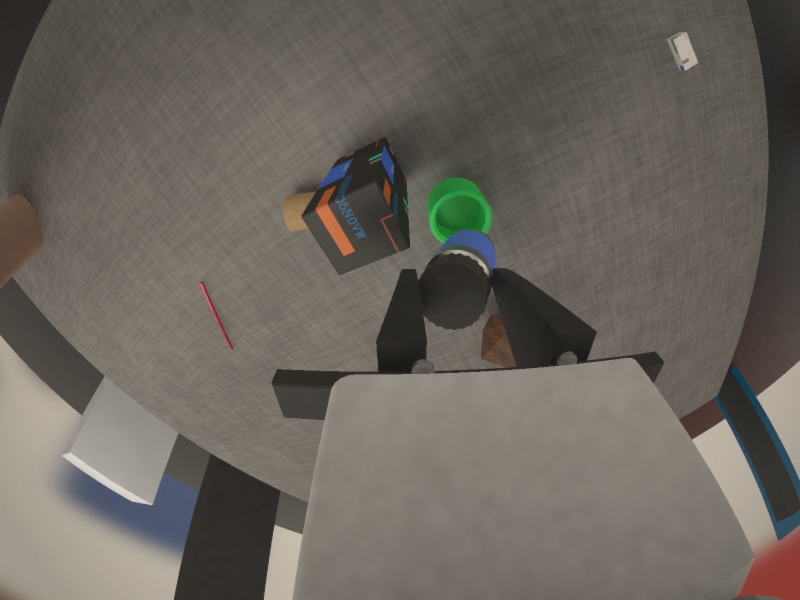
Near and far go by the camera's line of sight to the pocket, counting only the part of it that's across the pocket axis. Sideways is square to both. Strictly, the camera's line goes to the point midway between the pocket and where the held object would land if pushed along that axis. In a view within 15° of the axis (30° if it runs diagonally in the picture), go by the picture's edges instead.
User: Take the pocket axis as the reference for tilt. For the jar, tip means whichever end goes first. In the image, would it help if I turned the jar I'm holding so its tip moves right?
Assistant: No
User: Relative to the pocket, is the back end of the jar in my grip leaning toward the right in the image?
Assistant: No
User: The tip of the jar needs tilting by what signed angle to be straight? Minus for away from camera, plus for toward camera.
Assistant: +20°
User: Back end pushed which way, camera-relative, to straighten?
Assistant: Away from the camera.
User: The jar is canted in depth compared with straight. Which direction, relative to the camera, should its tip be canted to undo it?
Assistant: Toward the camera
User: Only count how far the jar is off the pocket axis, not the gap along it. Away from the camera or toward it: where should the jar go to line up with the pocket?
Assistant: Toward it
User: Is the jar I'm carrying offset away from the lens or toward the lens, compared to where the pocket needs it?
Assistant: It's offset away from the lens.
